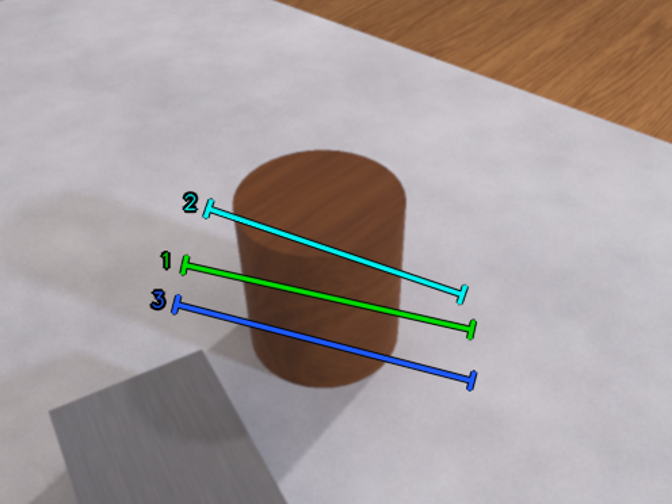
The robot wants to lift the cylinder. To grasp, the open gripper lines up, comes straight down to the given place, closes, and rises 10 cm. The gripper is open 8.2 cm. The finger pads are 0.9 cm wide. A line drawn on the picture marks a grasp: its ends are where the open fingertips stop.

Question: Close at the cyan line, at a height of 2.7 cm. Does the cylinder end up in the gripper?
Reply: Yes
